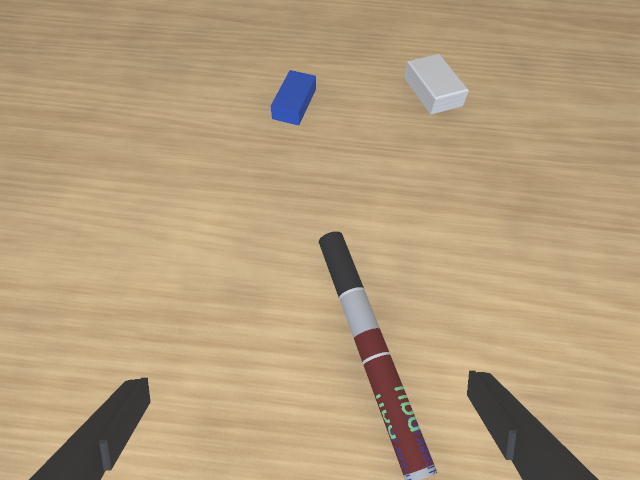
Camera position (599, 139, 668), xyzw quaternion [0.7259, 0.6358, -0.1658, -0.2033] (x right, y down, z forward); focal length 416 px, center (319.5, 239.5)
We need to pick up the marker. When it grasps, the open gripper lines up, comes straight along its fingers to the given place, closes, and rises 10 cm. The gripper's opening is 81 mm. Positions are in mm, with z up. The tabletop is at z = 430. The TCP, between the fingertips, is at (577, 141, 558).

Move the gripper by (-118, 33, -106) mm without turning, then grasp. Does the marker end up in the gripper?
No

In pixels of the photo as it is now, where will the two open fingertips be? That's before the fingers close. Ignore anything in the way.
(274, 218) and (404, 217)

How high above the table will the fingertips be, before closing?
22 mm
